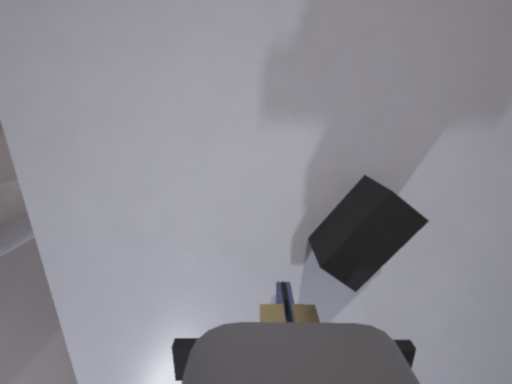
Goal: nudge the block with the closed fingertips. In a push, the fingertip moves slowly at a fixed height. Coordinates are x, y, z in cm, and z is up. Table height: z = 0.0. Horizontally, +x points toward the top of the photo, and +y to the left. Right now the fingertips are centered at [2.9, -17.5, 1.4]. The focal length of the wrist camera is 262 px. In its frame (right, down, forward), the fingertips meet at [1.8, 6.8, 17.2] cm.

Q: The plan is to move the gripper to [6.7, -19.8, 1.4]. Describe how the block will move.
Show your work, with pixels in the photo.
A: The push goes from [282, 294] to [322, 242].
In the photo, it goes mostly up.
The center of mass is at [360, 230].
The push's line passes left of the center of mass.
Pushing up, left of the center of mass, turns it clockwise.
Answer: It slides, and turns clockwise by about 10° (seen from above).
